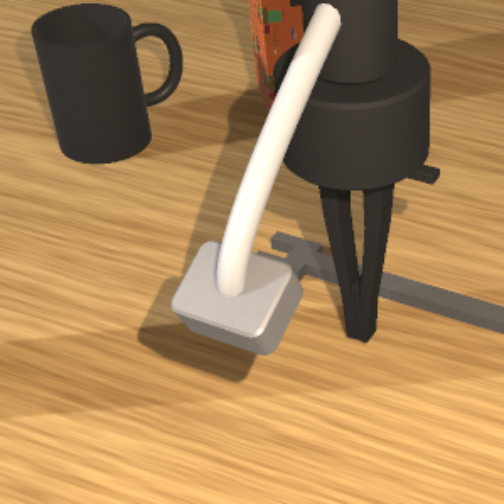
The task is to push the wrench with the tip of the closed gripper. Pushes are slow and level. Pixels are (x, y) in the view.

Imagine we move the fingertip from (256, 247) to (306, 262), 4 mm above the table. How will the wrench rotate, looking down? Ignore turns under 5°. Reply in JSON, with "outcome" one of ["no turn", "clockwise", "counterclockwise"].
{"outcome": "no turn"}
